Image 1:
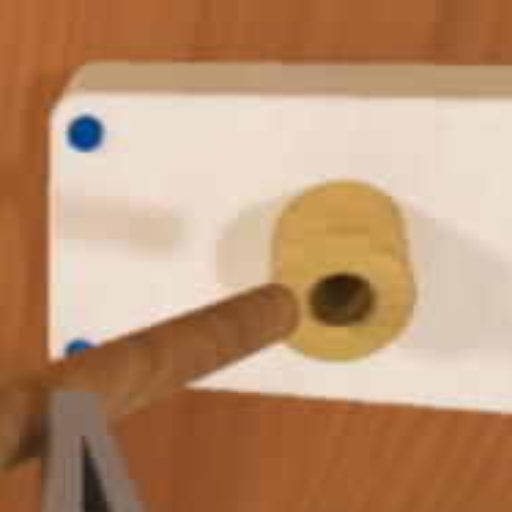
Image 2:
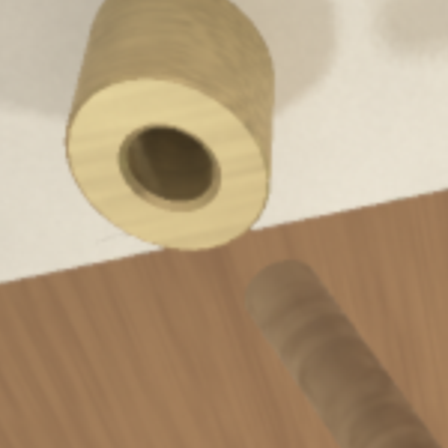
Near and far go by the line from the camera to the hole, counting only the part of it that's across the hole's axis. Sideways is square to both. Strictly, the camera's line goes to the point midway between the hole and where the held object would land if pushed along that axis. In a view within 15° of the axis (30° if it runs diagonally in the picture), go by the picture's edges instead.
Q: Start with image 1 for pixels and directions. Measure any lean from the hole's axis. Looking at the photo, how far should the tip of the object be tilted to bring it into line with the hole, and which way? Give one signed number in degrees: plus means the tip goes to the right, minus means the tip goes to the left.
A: -20°

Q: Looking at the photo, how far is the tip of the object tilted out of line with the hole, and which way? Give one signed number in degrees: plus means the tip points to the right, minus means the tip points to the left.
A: 20°

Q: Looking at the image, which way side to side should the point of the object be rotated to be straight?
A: Left

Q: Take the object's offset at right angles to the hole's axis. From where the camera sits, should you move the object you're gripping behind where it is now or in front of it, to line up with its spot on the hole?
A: Behind

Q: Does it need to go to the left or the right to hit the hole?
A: right

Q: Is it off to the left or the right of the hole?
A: left

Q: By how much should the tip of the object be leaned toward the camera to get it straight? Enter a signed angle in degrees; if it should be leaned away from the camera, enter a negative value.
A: 18°

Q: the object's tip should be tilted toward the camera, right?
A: yes
